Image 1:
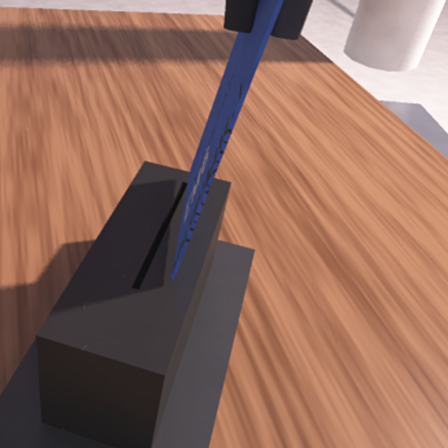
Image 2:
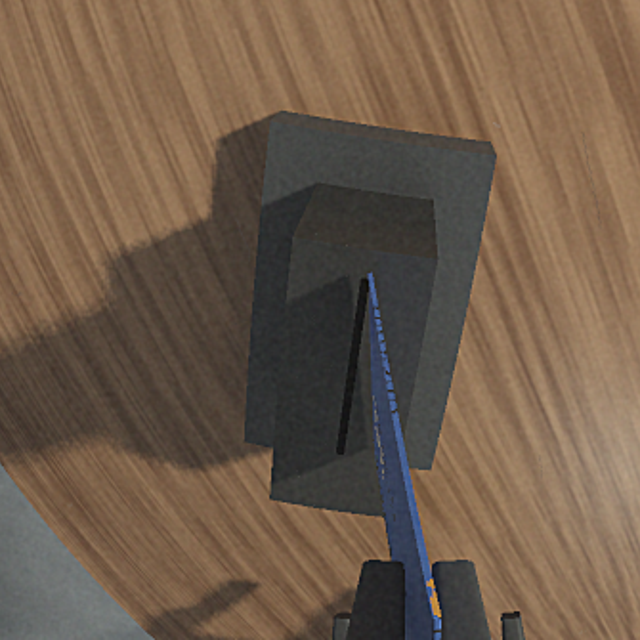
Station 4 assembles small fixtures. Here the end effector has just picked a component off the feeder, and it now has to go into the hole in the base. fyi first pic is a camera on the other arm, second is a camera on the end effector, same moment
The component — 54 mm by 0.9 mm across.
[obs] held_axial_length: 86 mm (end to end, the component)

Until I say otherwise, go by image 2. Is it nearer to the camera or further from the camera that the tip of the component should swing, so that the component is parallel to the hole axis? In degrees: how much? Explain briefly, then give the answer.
If it were straight, the component would be seen about 35° from end-on
It's seen about 37° from end-on
Its rear end leans 37 - 35 = 2° further from the camera, so its tip points nearer to the camera
Answer: further, 2°
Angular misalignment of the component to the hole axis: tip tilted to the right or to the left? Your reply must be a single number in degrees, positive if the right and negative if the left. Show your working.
Tip at (372, 369)
50 mm back along its center line: (398, 530)
If it were straight, that would be at (356, 525)
The difference has a component of 43.0 px to the right
At about 6.08 px/mm, that's 43.0 / 6.08 = 7.1 mm
Its rear end leans asin(7.1 / 50) = 8° that way, so its tip points to the left
Answer: -8
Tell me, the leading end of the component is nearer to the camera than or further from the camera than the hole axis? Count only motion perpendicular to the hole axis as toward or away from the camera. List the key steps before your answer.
Image 2: tip at (372, 369), hole at (351, 374)
Image 1: tip at (183, 218), hole at (163, 228)
Let g be the gap along the axis, d the offset away from image 2's camera, and s the offset to the right in image 2
s ≈ 4.8 mm
In image 2 it looks -2.0 mm out along the axis: 0.59 g + 0.81 d - 0.02 s = -2.0
In image 1 it looks 4.1 mm out along the axis: 0.78 g - 0.61 d - 0.11 s = 4.1
Solving: g = 2.6 mm, d = -4.3 mm
Answer: nearer
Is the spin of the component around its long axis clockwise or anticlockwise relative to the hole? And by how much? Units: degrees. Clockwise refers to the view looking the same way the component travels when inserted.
anticlockwise, 8°
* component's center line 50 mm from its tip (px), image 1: (238, 66)
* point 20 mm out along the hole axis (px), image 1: (171, 173)
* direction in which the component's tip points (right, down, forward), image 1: [-0.23, 0.71, 0.67]
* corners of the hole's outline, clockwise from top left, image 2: (360, 278), (370, 280), (344, 454), (335, 453)
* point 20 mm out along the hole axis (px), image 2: (343, 426)
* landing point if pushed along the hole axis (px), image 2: (373, 363)
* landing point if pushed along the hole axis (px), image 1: (181, 224)
